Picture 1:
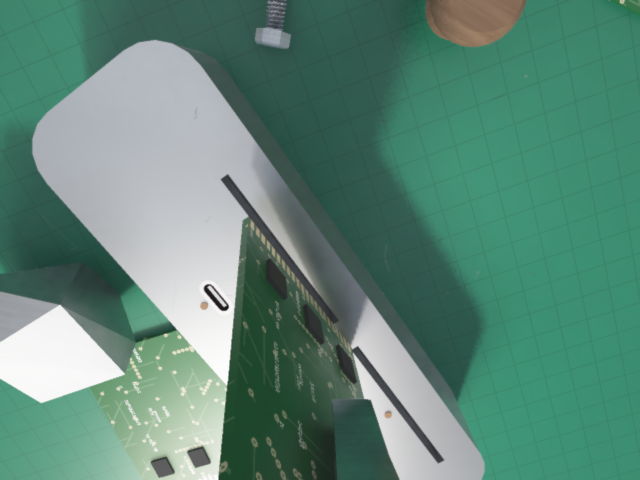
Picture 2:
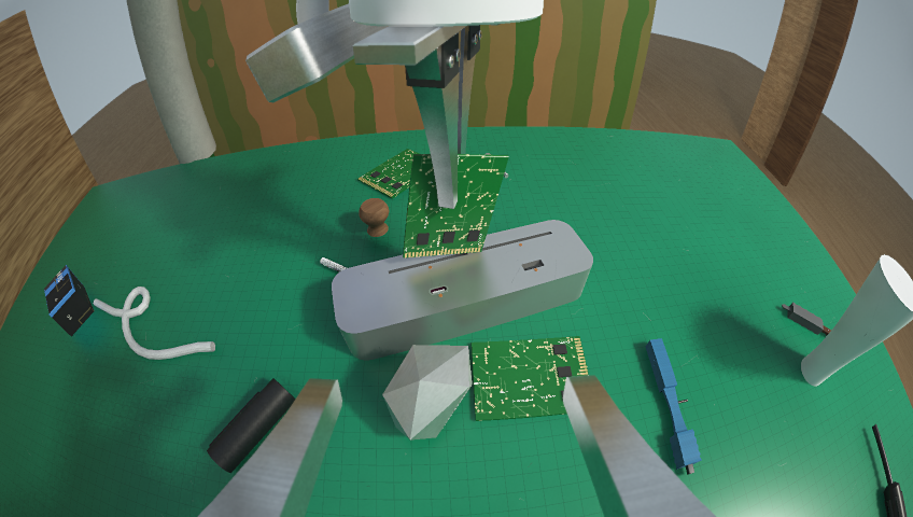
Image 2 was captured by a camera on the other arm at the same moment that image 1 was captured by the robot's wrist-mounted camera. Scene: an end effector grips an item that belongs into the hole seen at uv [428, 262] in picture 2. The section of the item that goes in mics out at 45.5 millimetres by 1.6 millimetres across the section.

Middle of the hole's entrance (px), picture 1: (282, 253)
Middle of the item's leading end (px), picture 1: (301, 288)
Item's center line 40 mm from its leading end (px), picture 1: (319, 425)
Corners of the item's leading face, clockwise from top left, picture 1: (243, 221), (249, 217), (350, 345), (345, 348)
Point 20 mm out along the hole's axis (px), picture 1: (276, 288)
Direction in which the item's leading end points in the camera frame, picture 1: [-0.11, -0.46, 0.88]
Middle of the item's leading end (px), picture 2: (443, 254)
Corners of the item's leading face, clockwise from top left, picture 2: (403, 256), (480, 250), (480, 252), (403, 258)
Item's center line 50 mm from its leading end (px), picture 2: (458, 178)
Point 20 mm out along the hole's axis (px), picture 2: (425, 236)
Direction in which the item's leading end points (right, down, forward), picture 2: [-0.16, 0.70, 0.69]
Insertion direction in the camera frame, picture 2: [0.01, 0.68, 0.73]
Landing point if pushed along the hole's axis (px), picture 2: (443, 259)
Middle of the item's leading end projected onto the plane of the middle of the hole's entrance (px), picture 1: (302, 281)
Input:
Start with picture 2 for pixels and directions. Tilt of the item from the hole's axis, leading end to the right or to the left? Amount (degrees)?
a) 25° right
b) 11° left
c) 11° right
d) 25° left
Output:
b
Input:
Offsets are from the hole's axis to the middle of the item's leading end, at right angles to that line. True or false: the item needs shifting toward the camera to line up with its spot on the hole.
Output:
True
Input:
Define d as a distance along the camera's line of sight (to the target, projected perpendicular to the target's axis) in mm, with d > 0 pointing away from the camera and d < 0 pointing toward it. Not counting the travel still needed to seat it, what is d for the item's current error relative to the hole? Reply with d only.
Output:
1.5
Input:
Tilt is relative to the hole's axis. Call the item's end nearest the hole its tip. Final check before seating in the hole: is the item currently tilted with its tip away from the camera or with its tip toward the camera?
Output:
It is tilted with its tip 2° toward the camera.
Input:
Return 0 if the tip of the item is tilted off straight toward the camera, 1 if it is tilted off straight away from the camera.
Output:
0
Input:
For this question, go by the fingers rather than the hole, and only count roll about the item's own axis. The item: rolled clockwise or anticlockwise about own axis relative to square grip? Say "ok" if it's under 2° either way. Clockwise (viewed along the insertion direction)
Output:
Anticlockwise
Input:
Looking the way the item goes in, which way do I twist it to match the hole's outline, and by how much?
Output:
Counterclockwise, 2°
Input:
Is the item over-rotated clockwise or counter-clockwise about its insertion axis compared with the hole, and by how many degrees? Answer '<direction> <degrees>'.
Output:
clockwise 2
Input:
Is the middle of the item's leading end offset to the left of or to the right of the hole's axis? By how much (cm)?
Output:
Right, 0.86 cm
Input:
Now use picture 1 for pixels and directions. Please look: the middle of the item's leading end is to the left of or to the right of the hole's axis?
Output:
Right
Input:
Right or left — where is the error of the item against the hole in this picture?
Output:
Right
